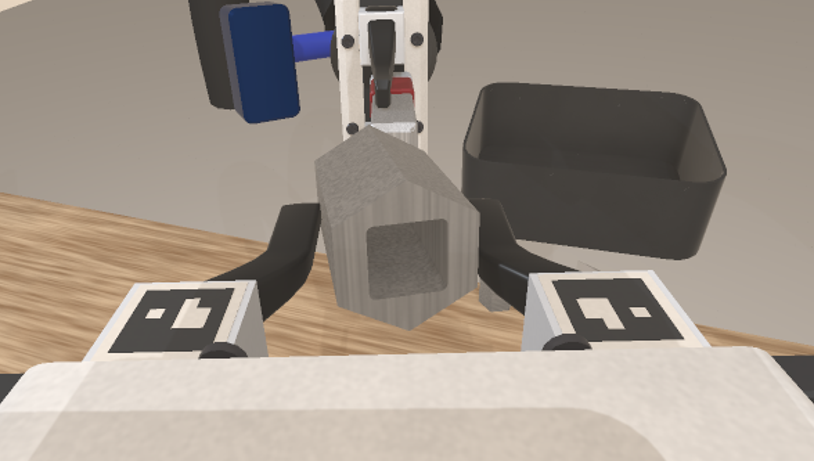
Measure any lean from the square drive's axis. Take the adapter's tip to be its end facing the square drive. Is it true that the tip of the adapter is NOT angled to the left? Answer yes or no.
no
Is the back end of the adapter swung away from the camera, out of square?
No
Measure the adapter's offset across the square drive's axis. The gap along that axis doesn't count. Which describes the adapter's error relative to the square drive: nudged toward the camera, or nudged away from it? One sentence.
It's nudged toward the camera.
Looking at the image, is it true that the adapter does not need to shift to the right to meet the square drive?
No
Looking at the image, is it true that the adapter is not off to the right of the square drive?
Yes
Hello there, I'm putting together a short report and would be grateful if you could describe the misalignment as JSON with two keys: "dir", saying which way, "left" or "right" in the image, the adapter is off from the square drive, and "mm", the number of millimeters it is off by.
{"dir": "left", "mm": 5.7}
